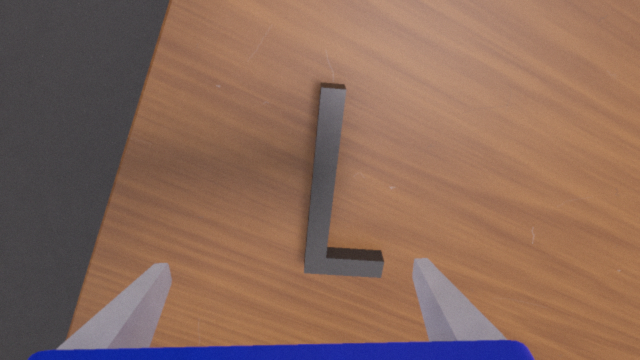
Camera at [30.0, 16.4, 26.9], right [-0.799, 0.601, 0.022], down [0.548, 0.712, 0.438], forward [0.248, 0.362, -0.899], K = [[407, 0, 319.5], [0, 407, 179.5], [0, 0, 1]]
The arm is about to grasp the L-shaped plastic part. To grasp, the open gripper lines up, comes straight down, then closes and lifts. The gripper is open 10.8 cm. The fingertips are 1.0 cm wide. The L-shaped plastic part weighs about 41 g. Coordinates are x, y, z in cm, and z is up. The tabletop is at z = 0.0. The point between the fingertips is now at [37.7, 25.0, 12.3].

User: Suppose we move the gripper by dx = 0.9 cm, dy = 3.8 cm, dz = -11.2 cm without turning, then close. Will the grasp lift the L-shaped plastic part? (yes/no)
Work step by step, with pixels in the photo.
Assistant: Open fingertips: [247, 212] and [394, 210]
Their height above the table: 1.1 cm
Way in: clear.
The fingers overlap it by 0.4 cm from their tips.
Width at the pads: 1.6 cm
Once gripped, the pads press on it head-on.
Weight: about 41 g
Center of mass: [330, 206], 0.9 cm horizontally from the middle of where it's gripped
The pads can hold that.
Answer: yes

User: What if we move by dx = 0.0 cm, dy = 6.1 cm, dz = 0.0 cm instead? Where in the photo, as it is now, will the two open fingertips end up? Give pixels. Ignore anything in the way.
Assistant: [260, 349] and [476, 344]

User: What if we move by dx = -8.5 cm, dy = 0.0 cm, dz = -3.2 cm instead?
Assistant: [321, 137] and [552, 133]
